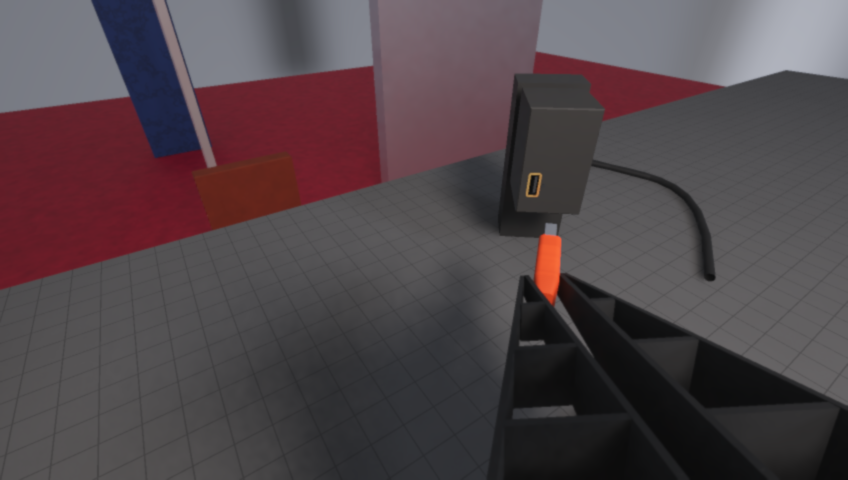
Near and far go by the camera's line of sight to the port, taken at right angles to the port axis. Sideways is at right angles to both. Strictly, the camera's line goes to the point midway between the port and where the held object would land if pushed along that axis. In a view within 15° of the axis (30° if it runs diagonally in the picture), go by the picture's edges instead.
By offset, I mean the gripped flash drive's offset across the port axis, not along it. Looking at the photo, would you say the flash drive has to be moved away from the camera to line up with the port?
Yes

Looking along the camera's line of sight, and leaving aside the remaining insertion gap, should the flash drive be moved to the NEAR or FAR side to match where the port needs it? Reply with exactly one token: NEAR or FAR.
FAR

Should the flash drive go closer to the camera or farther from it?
Farther

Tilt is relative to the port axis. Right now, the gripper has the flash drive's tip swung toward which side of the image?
Right
